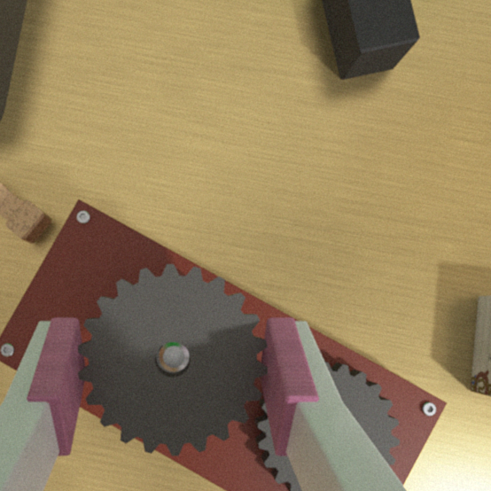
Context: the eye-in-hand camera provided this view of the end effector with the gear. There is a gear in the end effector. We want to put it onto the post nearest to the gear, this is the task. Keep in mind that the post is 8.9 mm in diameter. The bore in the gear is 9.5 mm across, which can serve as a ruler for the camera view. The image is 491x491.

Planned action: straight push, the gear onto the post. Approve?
Yes. It's lined up and straight, so guide it straight on.

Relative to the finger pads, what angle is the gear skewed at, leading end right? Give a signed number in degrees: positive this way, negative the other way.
0.0

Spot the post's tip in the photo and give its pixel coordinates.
[173, 356]

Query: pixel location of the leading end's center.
[172, 356]

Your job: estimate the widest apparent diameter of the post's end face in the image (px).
22 px

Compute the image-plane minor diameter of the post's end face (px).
21 px

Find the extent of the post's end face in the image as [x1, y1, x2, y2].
[163, 346, 184, 367]

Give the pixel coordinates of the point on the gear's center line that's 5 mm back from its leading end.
[172, 358]

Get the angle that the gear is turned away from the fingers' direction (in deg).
36.9 deg

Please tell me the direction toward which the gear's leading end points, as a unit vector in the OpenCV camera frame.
[0.00, 0.02, 1.00]

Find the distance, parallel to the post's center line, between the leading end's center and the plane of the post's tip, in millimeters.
Hard to tell when looking along the axis: roughly 0 to 14 mm. A side view would settle it.

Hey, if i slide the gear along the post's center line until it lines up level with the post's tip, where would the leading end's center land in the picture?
[172, 355]

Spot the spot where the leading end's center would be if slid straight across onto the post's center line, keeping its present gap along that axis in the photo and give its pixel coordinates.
[173, 357]
